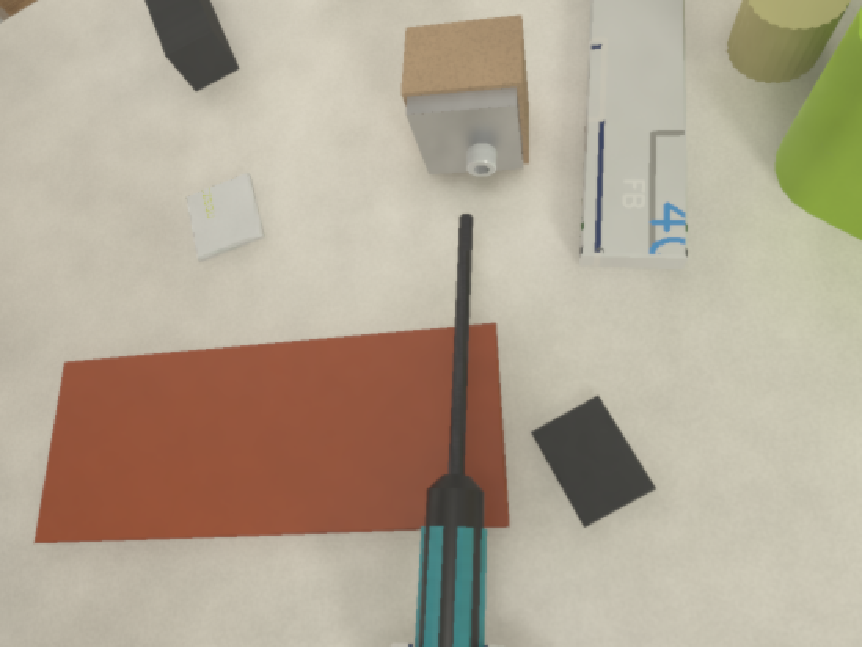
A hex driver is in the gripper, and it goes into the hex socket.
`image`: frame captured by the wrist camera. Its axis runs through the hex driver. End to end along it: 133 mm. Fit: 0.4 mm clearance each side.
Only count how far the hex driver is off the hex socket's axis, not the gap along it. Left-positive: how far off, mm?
3 mm
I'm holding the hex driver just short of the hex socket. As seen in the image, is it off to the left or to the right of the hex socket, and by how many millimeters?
To the left, 3 mm
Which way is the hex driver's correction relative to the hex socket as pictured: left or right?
Right
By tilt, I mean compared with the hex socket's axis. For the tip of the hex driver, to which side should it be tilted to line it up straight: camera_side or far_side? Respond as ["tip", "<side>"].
["tip", "camera_side"]
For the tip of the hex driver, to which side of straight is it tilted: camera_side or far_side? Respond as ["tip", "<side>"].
["tip", "far_side"]
